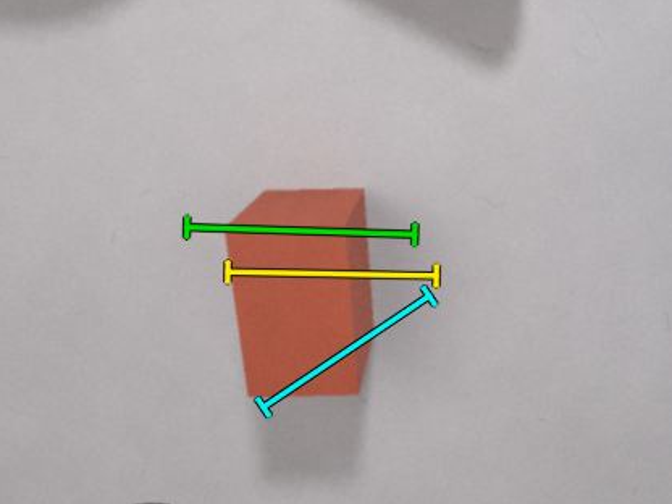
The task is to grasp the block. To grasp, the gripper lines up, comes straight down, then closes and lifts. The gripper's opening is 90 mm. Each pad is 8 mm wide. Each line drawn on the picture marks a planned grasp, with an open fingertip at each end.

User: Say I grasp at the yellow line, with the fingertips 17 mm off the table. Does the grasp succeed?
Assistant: Yes.
